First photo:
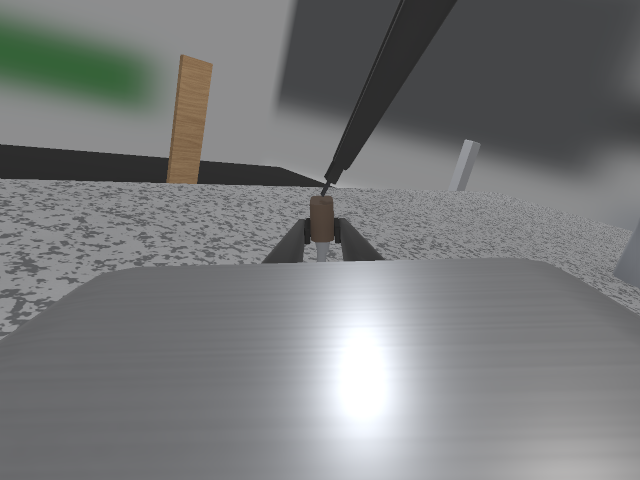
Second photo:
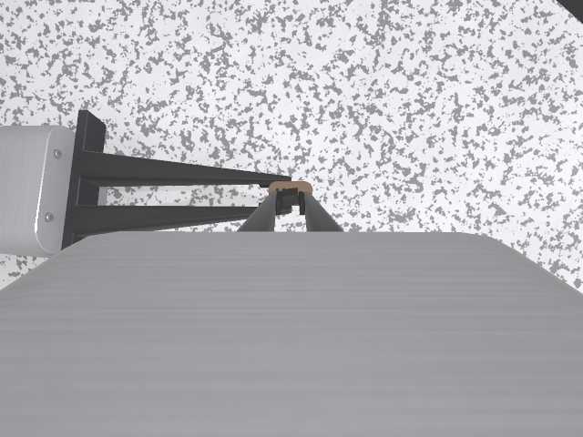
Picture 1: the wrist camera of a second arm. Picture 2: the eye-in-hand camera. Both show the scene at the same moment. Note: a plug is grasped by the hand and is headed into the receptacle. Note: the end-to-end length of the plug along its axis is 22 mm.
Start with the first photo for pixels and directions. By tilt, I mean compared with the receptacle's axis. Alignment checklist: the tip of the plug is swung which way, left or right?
left

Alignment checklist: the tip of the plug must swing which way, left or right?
right

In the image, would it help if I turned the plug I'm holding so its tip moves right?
Yes

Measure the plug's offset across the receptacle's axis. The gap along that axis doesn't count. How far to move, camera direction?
5.3 mm toward the camera.

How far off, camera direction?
5.3 mm too far from the camera.
